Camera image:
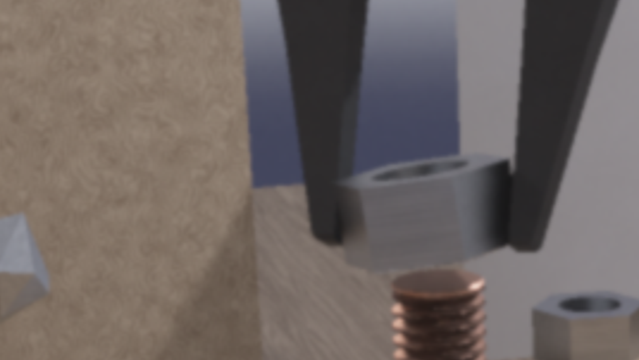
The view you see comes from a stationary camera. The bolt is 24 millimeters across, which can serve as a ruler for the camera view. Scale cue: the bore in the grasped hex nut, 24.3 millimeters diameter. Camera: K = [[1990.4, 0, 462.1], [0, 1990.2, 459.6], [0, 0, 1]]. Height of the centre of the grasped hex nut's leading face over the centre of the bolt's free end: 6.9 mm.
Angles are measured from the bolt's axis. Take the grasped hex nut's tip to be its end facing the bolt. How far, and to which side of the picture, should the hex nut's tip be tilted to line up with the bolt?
7° to the left
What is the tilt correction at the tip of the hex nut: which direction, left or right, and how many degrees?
Left, 7°
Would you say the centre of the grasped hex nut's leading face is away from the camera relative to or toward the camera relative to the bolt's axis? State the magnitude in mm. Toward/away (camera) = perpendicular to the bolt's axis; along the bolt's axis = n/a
Hard to tell from this view: somewhere between 5 mm toward and 6 mm away. I'd look again from closer, or from another side.
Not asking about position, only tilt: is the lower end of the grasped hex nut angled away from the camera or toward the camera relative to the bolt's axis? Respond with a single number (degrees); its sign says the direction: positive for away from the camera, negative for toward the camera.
-4
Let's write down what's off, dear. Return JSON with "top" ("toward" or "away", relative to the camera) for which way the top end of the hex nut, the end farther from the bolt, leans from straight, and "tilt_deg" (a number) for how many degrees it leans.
{"top": "away", "tilt_deg": 4}
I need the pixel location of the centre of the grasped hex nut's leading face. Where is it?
[433, 252]
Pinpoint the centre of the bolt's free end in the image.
[437, 279]
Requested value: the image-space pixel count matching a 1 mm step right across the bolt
4.1
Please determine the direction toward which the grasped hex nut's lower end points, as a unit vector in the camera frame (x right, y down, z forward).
[0.16, 0.95, 0.27]
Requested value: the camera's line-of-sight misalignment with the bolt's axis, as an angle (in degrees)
76°
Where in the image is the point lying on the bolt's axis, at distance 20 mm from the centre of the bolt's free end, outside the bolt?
[435, 199]
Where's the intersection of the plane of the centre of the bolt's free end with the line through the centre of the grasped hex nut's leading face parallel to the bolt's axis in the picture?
[434, 280]
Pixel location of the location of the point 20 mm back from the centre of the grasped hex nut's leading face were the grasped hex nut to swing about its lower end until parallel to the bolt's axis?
[430, 171]
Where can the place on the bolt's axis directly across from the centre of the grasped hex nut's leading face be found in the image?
[436, 252]
